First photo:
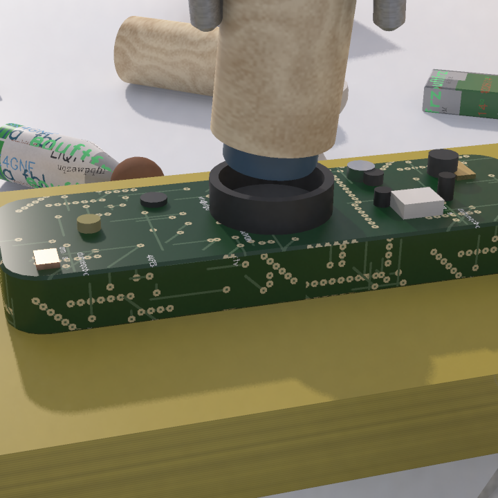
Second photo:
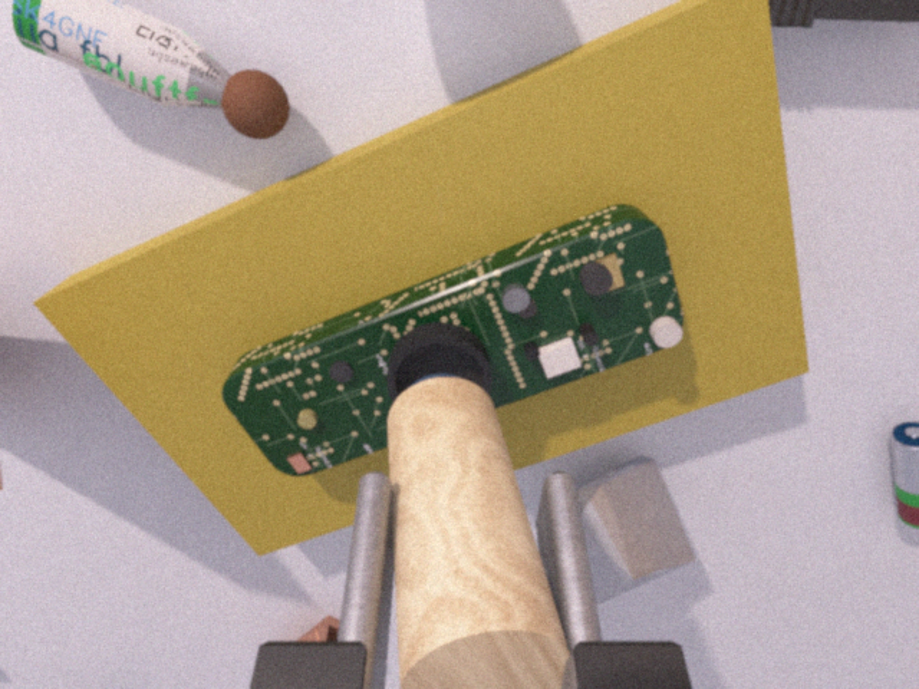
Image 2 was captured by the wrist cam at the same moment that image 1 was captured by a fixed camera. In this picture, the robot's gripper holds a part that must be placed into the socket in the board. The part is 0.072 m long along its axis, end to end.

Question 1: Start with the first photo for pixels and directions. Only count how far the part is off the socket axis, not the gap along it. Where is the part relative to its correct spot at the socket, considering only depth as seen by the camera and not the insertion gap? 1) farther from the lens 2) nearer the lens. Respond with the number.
2

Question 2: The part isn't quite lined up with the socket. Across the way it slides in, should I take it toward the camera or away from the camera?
away

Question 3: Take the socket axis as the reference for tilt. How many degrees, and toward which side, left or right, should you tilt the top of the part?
5.2 degrees, left

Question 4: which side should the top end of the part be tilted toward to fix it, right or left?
left

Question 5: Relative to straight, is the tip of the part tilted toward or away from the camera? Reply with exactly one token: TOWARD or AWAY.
AWAY

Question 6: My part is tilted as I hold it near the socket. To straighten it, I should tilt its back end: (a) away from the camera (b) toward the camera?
a

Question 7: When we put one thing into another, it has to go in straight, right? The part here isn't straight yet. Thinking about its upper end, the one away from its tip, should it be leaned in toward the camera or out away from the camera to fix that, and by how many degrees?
Out away from the camera, 2.3 degrees.
